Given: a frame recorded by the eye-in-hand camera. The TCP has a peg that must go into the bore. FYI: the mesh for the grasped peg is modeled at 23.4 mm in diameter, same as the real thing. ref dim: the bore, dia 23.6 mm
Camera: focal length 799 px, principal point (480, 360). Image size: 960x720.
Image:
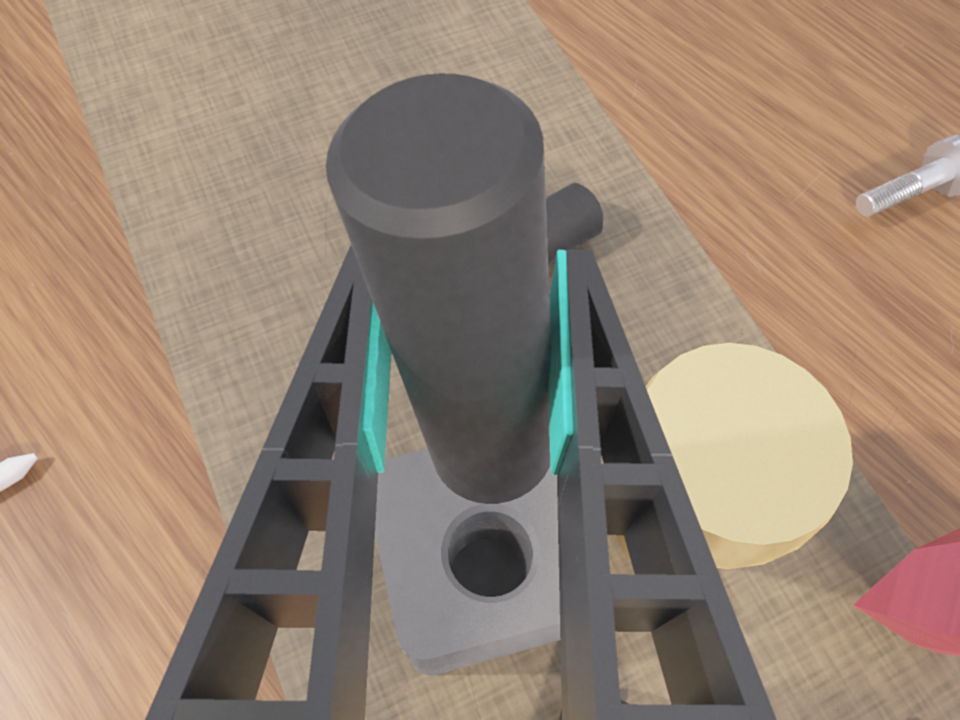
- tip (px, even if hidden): (493, 449)
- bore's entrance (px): (490, 551)
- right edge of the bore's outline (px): (533, 551)
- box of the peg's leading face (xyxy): [443, 404, 543, 497]
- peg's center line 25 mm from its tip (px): (481, 388)
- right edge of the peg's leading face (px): (543, 447)
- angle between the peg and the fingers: 94°
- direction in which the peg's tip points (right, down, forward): [0.09, 0.50, 0.86]
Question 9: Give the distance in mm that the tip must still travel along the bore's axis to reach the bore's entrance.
Unclear when looking along the axis: about 72 to 96 mm. A look from the side would settle it.
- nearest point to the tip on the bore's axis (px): (502, 464)
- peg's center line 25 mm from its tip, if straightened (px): (498, 398)
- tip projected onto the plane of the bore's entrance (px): (484, 540)
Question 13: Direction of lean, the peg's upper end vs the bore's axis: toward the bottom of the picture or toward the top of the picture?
up
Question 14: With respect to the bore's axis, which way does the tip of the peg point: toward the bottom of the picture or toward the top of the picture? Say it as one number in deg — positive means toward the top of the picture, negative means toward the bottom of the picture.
-4
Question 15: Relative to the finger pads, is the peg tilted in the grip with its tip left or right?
right
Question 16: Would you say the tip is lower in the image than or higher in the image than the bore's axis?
higher
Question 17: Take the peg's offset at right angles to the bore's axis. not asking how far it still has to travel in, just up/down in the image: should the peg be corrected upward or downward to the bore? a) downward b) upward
a
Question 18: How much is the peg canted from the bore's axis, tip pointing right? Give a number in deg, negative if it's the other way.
6
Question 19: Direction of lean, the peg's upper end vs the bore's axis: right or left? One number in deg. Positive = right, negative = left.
-6
